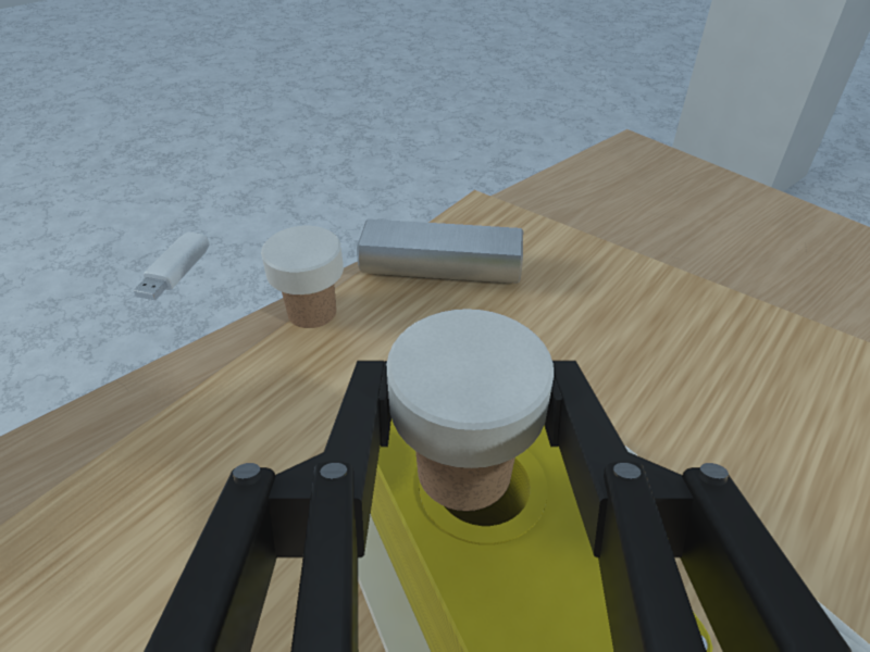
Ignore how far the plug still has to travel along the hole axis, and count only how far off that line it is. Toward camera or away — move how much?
6.5 mm away from the camera.
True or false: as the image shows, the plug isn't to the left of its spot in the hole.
False
